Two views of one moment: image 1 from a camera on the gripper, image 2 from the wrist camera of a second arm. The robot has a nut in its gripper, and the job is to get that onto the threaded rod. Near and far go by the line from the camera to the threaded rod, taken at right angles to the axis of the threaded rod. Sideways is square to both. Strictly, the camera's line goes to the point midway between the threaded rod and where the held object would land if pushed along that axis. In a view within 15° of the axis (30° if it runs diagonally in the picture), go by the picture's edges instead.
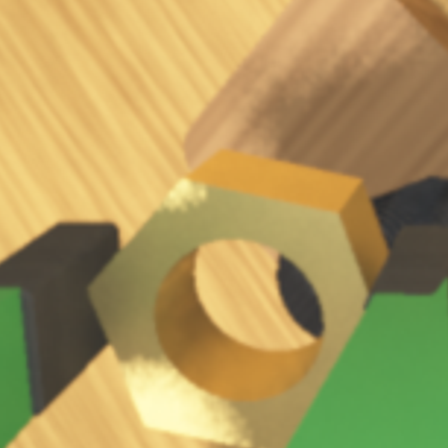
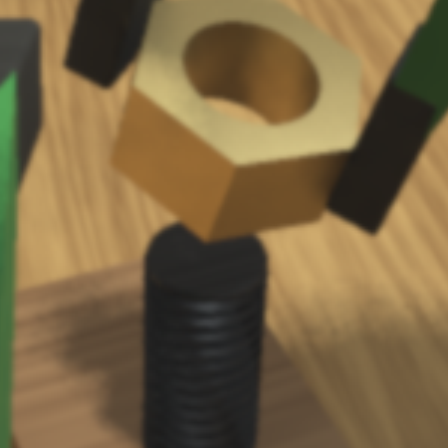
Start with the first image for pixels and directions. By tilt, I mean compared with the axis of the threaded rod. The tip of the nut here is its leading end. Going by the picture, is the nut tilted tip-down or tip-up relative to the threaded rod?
tip-up

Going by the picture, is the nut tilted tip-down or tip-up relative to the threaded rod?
tip-up

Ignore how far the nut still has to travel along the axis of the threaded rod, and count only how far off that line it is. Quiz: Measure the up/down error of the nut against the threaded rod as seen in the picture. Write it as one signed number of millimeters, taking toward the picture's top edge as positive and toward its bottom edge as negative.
+3.9 mm

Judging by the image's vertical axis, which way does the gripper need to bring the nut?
Down

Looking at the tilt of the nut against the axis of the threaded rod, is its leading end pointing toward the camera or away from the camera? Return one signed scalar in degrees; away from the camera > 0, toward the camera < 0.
12

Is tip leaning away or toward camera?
away

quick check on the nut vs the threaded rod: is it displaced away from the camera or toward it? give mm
toward the camera, 1.9 mm

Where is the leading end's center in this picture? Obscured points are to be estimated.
(272, 278)

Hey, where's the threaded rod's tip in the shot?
(332, 282)

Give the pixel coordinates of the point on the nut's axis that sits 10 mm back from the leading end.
(253, 302)

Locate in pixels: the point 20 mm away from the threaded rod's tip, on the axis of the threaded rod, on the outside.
(262, 314)

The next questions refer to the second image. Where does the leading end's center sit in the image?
(221, 149)

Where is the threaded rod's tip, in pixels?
(206, 253)

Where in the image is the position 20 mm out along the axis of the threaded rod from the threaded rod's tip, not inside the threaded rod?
(211, 149)

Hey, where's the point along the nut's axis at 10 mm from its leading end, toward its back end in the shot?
(239, 104)

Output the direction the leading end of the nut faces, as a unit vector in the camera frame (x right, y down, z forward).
[-0.24, 0.73, 0.65]

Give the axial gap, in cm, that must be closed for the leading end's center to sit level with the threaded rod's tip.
1.71 cm

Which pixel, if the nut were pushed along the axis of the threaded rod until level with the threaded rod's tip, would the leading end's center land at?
(217, 237)

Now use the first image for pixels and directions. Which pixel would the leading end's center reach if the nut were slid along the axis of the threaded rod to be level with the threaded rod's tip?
(332, 253)
